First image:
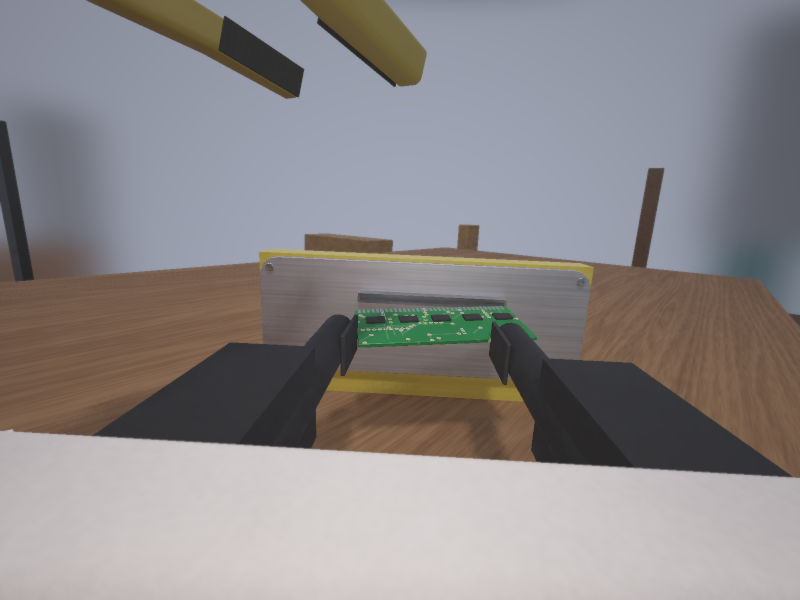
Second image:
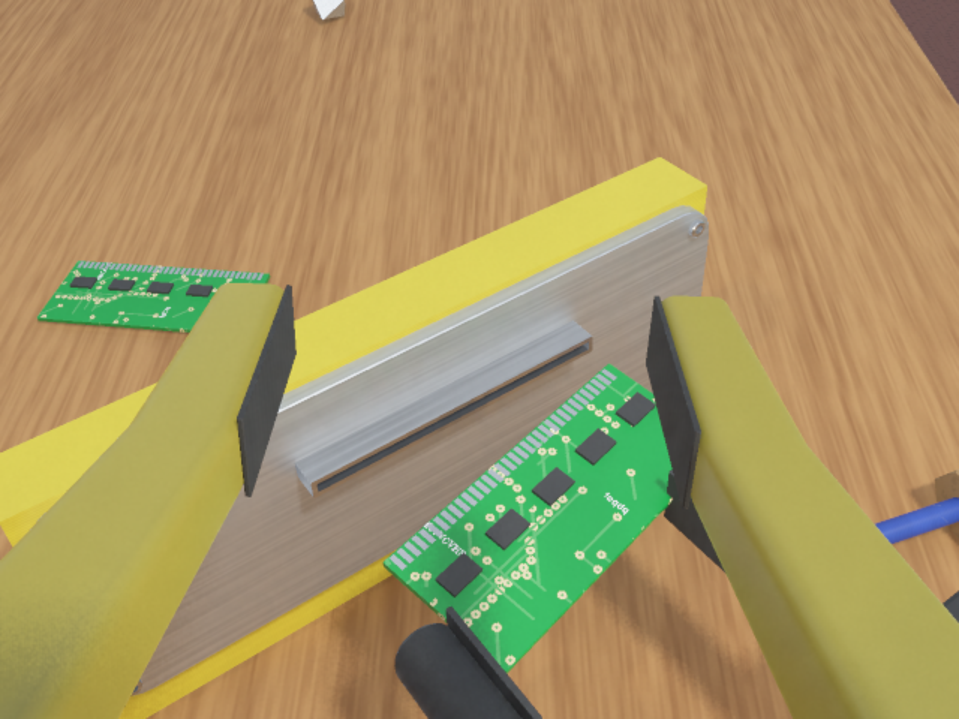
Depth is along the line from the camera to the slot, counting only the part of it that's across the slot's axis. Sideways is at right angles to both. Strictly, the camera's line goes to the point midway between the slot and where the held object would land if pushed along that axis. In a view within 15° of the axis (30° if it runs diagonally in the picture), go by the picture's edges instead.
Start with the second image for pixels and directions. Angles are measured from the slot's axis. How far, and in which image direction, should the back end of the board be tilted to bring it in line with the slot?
6.8° to the left
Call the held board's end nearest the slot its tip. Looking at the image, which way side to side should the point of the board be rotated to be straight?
Right
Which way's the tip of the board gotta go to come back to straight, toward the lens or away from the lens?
Away
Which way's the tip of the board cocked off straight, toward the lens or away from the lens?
Toward
